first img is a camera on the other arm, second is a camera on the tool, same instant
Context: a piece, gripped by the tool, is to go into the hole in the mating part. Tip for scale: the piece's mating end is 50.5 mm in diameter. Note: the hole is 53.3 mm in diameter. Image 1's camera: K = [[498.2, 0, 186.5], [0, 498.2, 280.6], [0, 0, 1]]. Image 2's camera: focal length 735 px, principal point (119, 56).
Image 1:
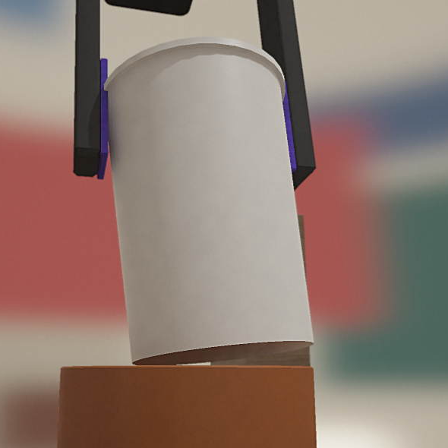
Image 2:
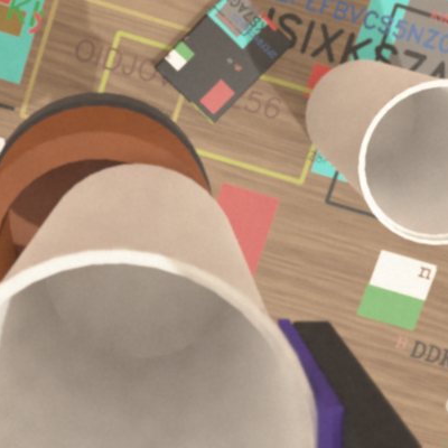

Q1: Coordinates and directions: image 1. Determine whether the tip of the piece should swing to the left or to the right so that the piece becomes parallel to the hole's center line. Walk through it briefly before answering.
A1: Tip at (222, 354)
50 mm back along its center line: (202, 189)
If it were straight, that would be at (220, 185)
The difference has a component of 17.3 px to the left
At about 3.33 px/mm, that's 17.3 / 3.33 = 5.2 mm
Its rear end leans asin(5.2 / 50) = 6° that way, so its tip points to the right
So: Left
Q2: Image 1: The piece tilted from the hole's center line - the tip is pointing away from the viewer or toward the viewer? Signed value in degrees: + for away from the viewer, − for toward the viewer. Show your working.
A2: Tip at (222, 354)
50 mm back along its center line: (202, 189)
If it were straight, that would be at (220, 185)
The difference has a component of 3.0 px away from the viewer
At about 1.22 px/mm, that's 3.0 / 1.22 = 2.5 mm
Its rear end leans asin(2.5 / 50) = 3° that way, so its tip points toward the viewer
So: -3
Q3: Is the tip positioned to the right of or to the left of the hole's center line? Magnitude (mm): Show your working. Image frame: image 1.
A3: Tip at (222, 354), hole at (187, 367)
Gap along the axis ≈ 3.4 mm
Pushed straight in, it lands at (222, 367)
Its miss has a component of 35.3 px to the right
Scale that way ≈ 3.63 px/mm
Offset = 35.3 / 3.63 = 9.7 mm
So: 9.7 mm right
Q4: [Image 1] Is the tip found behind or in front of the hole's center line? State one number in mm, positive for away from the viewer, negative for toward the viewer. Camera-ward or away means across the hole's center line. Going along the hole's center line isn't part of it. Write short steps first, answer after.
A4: Image 1: tip at (222, 354), hole at (187, 367)
Image 2: tip at (138, 262), hole at (97, 259)
Let g be the gap along the axis, d the offset away from image 1's camera, and s the offset to the right in image 1
s ≈ 9.7 mm
In image 1 it looks 3.4 mm out along the axis: 1.0 g - 0.01 d = 3.4
In image 2 it looks 0.8 mm out along the axis: 0.39 g - 0.89 d + 0.24 s = 0.8
Solving: g = 3.4 mm, d = 3.2 mm
So: 3.2
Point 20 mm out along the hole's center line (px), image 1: (187, 294)
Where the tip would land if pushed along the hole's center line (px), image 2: (137, 257)
